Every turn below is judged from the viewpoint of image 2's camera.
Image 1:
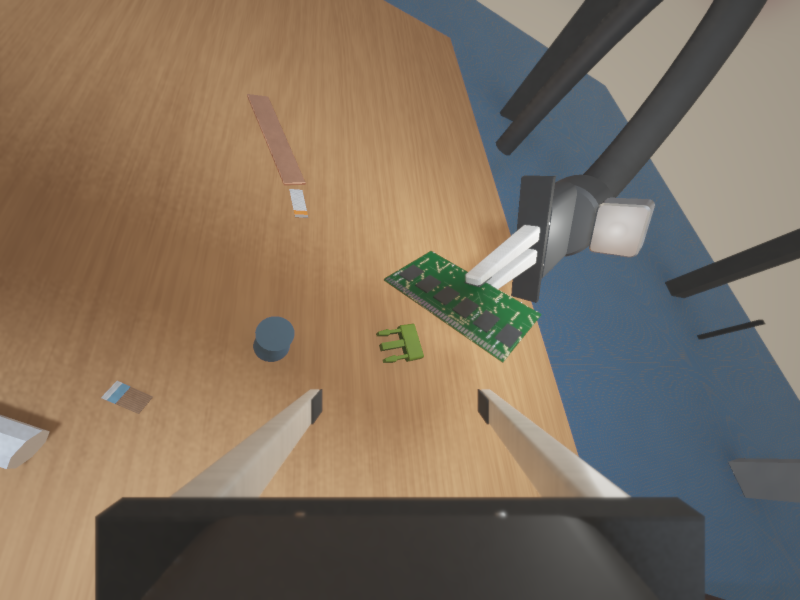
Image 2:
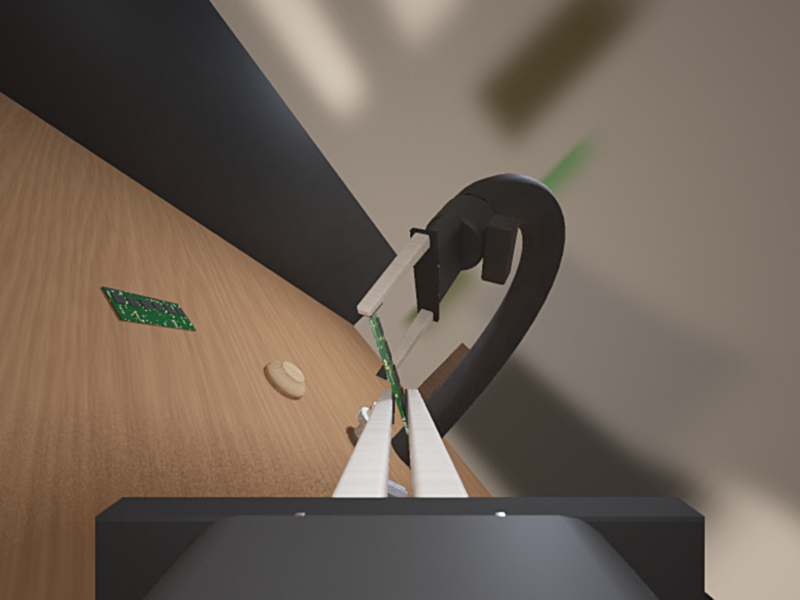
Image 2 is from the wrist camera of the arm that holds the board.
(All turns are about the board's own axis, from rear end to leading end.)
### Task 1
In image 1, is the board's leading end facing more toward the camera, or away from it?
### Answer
toward
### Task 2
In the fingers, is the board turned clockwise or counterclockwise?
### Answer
counterclockwise
